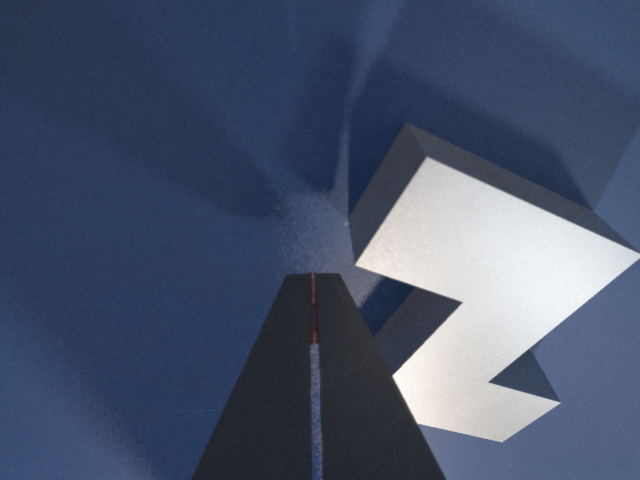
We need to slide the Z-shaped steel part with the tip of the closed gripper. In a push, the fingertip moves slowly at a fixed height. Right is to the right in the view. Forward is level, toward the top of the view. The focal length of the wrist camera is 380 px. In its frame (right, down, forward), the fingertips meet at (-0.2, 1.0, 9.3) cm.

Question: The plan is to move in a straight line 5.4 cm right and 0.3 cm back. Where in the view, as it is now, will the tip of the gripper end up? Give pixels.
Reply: (525, 284)

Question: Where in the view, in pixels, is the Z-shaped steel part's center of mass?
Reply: (465, 320)

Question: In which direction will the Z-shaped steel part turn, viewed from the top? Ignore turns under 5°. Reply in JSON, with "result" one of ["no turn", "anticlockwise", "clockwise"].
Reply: {"result": "clockwise"}

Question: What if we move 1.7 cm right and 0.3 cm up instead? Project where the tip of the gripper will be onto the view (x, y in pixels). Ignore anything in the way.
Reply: (383, 288)

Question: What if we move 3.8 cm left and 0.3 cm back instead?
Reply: (159, 292)
